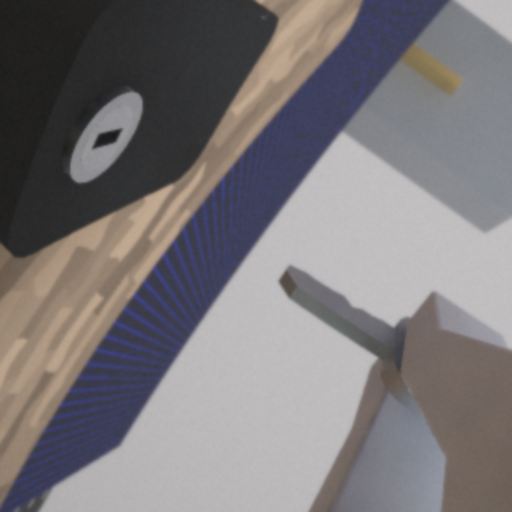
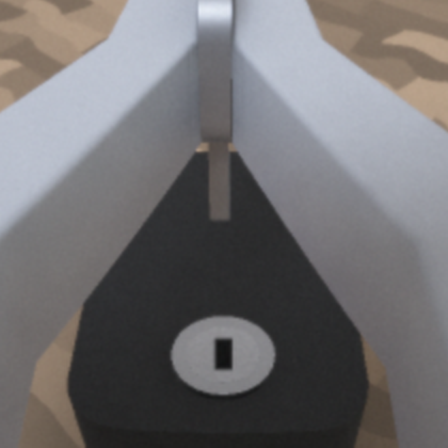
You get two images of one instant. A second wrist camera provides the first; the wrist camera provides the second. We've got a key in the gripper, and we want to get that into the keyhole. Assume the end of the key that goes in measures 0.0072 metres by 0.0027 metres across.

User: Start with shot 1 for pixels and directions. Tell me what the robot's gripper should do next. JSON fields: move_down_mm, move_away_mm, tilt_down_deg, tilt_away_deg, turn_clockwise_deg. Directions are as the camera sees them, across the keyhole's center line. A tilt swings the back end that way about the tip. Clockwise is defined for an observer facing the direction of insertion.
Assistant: {"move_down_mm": 0.2, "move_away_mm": 0.0, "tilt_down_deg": 0, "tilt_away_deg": 0, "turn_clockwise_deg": 0}
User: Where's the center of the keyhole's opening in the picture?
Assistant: (107, 138)
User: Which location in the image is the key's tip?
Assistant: (283, 272)
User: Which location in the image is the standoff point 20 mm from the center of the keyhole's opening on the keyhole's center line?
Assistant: (193, 207)
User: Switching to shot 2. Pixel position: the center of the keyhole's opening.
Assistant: (223, 354)
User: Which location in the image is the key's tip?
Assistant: (220, 215)
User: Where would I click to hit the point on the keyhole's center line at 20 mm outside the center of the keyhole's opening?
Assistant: (222, 290)
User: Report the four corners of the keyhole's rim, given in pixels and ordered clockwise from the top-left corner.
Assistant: (214, 337), (232, 338), (232, 370), (213, 370)
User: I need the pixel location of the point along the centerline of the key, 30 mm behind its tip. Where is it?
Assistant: (217, 52)
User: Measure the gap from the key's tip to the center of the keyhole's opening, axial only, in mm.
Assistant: 39 mm
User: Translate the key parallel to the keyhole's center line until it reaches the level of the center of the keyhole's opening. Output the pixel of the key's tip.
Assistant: (222, 353)
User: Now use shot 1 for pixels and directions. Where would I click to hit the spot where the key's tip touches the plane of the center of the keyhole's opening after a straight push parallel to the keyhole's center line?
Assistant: (107, 137)
